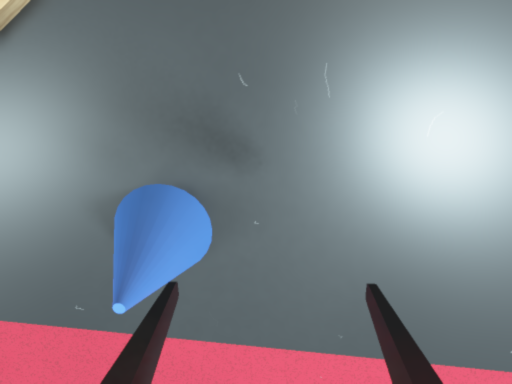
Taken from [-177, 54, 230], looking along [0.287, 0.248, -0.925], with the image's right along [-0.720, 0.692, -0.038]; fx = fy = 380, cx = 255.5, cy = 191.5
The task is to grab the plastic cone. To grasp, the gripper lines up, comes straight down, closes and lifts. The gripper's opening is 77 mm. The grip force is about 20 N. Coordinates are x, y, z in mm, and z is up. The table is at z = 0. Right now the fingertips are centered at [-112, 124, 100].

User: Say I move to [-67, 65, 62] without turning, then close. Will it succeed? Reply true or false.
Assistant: false

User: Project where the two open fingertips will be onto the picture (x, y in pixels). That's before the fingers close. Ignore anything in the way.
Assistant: [49, 219] and [201, 220]

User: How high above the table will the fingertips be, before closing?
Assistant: 62 mm
